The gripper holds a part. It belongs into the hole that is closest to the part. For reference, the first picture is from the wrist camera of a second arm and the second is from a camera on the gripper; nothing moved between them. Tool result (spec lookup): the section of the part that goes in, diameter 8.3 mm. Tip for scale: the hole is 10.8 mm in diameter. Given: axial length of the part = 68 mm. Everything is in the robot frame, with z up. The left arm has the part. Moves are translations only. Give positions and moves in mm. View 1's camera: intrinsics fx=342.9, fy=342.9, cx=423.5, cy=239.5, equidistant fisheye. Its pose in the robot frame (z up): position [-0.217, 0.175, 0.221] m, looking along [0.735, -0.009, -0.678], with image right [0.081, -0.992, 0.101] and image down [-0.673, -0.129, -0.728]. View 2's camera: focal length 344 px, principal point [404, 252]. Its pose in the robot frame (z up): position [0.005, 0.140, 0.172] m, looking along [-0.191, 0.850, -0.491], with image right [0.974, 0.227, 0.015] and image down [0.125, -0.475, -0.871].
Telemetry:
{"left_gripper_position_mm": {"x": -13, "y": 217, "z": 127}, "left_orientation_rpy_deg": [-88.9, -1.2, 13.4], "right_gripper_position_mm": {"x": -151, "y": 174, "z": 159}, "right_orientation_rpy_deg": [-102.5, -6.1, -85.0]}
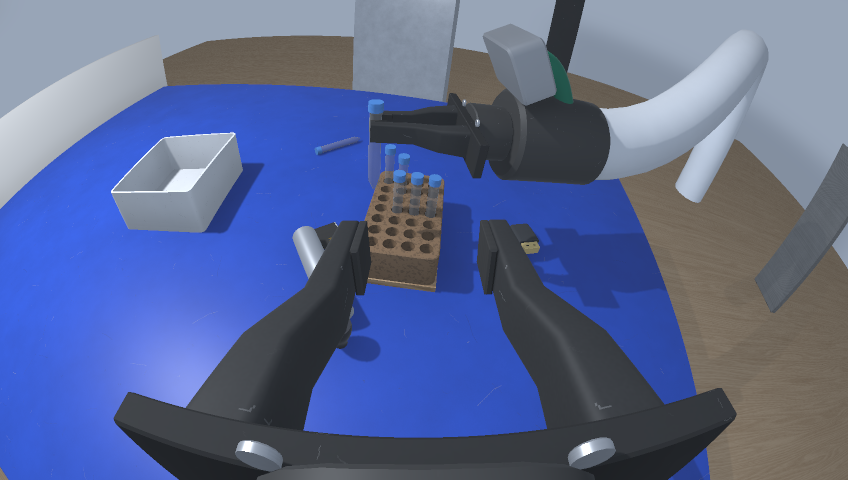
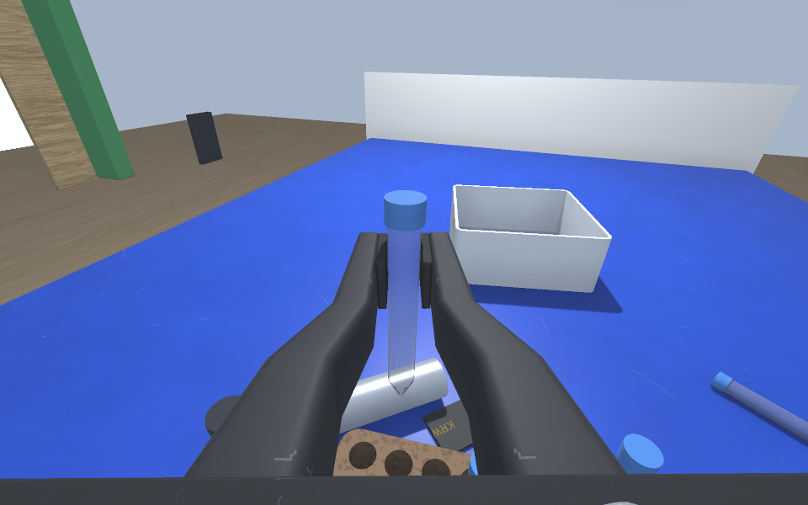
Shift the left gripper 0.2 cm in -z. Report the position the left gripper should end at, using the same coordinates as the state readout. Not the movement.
{"x": -13, "y": 217, "z": 125}
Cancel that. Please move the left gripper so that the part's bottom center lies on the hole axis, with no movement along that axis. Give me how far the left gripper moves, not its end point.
{"x": 0, "y": -1, "z": 0}
